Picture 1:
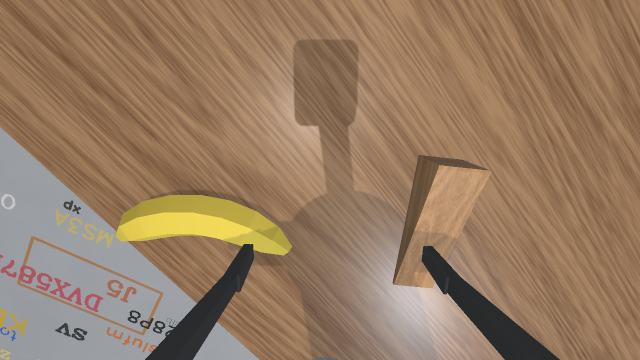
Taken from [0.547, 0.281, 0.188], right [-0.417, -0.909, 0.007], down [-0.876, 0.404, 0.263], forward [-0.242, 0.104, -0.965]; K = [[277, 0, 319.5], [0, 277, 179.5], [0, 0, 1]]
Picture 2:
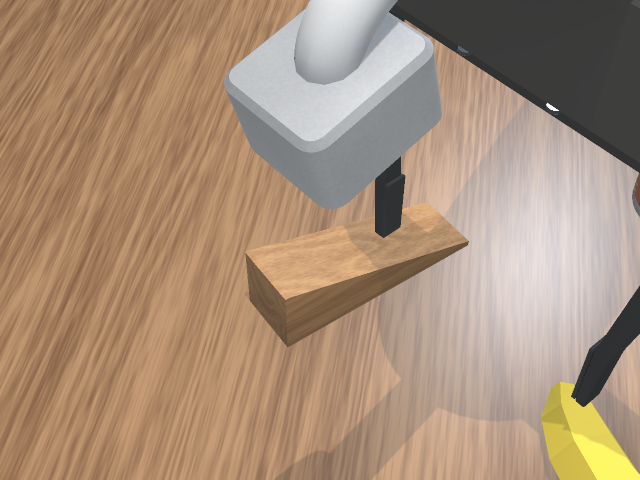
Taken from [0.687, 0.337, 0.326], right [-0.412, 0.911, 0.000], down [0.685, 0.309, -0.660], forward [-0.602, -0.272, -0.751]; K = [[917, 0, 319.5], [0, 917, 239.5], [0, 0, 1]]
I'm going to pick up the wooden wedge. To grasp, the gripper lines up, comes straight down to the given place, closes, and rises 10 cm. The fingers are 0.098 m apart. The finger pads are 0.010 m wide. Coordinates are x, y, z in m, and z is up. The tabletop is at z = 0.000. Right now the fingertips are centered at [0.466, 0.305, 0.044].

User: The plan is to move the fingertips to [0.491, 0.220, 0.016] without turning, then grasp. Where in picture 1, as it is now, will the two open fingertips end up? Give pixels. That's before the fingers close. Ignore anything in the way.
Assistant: [365, 144] and [521, 147]

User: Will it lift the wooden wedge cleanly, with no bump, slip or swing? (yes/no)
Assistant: no

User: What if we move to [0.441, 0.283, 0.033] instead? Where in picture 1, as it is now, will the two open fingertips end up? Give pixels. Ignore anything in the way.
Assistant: [307, 262] and [462, 263]

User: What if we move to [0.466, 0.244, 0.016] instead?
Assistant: [346, 194] and [494, 196]

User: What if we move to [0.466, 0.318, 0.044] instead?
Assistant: [233, 259] and [400, 261]
